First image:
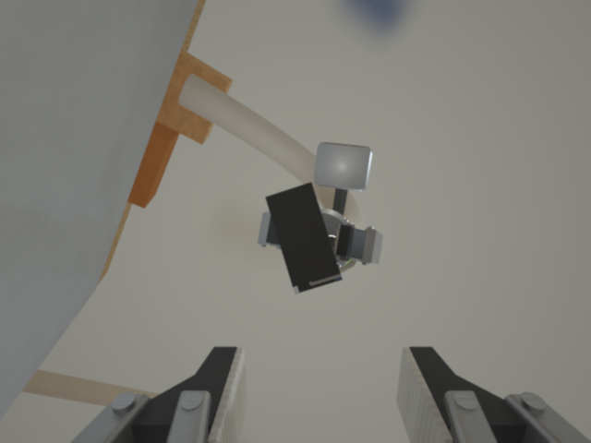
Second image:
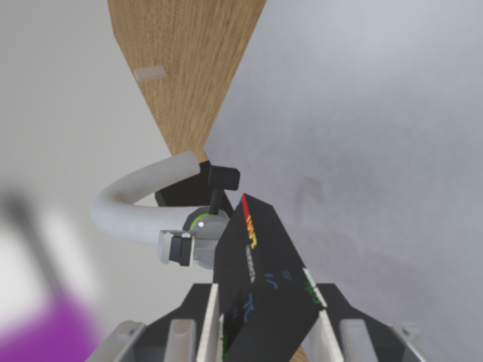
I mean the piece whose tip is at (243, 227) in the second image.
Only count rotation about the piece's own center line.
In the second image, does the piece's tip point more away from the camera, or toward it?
away
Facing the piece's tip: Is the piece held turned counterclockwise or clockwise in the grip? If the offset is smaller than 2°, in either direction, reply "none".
counterclockwise
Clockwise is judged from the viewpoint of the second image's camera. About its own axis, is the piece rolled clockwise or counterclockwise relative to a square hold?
clockwise
